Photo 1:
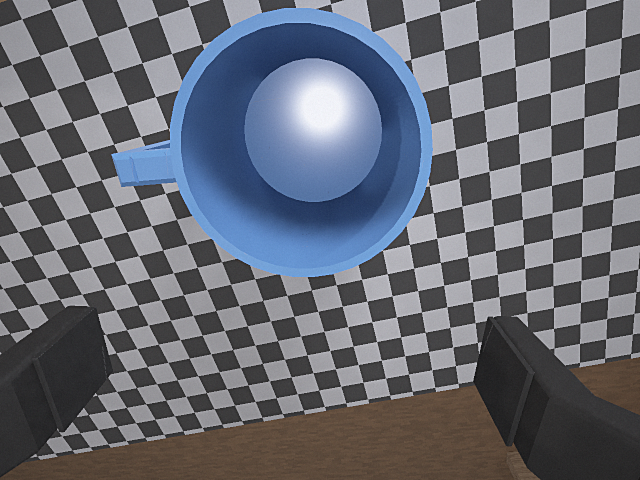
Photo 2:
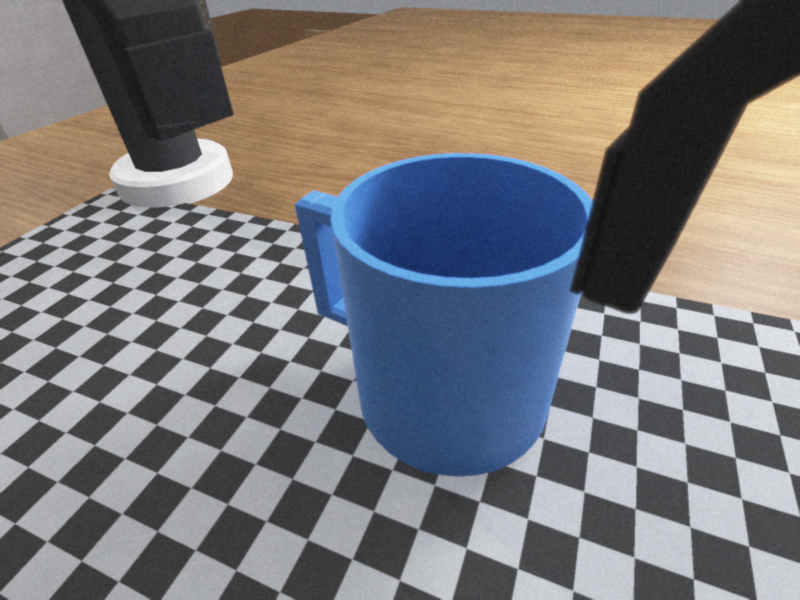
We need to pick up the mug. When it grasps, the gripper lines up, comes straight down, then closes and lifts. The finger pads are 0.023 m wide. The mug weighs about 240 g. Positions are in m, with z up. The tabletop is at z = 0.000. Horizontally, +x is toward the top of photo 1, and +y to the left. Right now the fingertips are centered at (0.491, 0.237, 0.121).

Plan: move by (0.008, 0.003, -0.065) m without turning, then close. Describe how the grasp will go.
It slips out as the fingers close.

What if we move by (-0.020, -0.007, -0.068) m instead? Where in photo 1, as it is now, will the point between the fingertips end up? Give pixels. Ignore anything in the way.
(321, 287)

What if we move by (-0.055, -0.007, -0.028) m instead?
(317, 407)

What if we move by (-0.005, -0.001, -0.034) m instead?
(301, 298)

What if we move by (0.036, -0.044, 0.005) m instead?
(470, 237)
